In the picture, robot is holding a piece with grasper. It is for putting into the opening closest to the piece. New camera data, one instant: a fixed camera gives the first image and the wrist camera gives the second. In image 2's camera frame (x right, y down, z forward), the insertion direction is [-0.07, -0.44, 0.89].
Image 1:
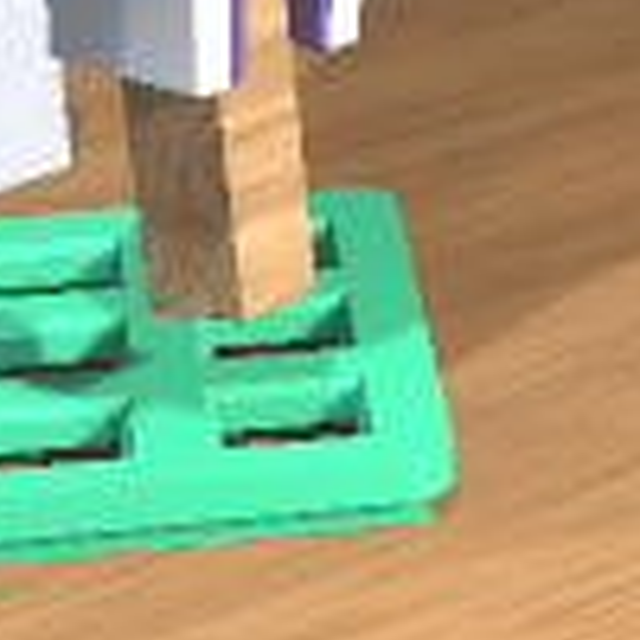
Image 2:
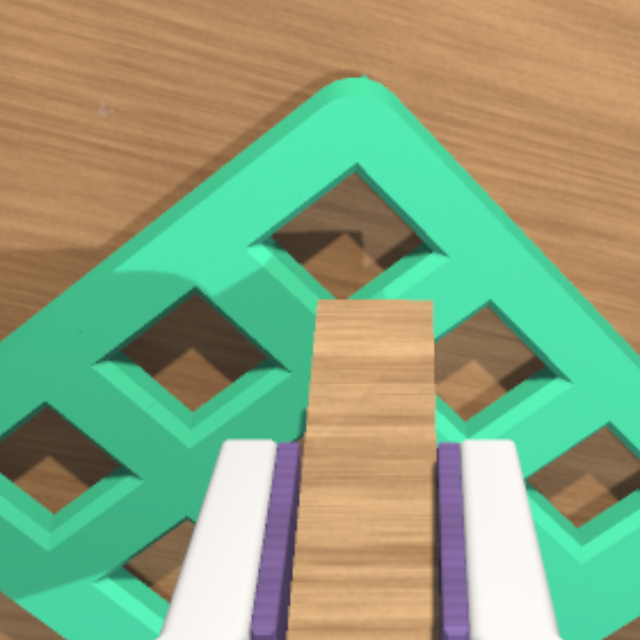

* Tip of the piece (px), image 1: (232, 302)
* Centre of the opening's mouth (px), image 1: (287, 411)
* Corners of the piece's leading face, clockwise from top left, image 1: (154, 312), (222, 282), (311, 292), (243, 322)
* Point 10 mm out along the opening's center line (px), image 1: (280, 335)
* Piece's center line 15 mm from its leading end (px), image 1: (219, 182)
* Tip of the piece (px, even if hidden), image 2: (375, 342)
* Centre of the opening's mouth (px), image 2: (348, 253)
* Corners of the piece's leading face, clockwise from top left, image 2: (321, 300), (429, 300), (428, 382), (324, 382)
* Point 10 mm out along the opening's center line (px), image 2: (350, 294)
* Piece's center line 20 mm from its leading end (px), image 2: (372, 453)
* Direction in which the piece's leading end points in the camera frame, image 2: [0.00, -0.51, 0.86]
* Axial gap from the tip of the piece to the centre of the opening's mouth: 15 mm
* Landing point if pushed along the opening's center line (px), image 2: (370, 279)
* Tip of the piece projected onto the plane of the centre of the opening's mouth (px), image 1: (243, 413)
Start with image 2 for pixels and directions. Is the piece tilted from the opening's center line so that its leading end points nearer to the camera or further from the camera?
Nearer
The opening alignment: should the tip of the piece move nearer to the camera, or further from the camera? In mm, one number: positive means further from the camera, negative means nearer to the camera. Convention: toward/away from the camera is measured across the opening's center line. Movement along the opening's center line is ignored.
-4
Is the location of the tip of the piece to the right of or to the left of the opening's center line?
Right
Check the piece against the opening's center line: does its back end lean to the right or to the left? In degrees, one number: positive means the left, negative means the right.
4
